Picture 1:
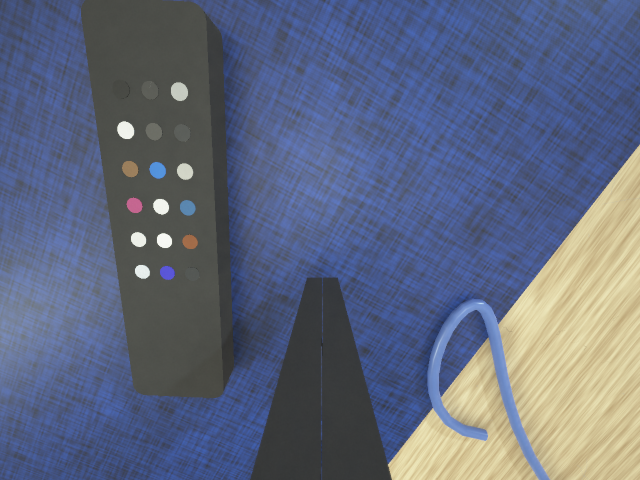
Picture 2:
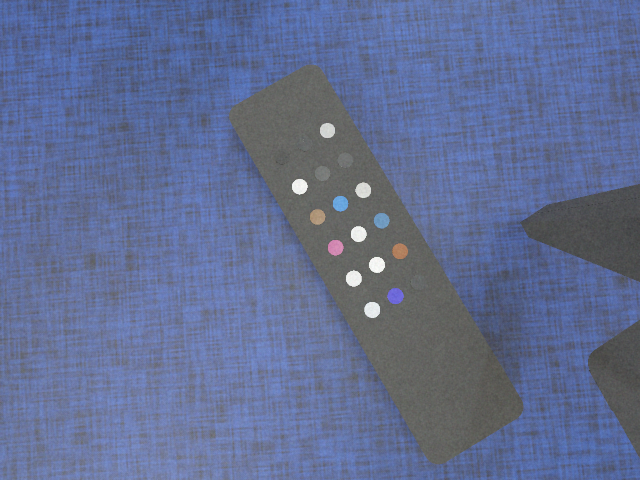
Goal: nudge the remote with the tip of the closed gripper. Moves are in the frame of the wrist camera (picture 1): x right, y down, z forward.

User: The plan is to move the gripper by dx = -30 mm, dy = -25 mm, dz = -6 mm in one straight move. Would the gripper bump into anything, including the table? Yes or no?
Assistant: No

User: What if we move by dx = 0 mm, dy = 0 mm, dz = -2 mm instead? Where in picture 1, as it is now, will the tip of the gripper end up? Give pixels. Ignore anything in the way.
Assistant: (322, 282)
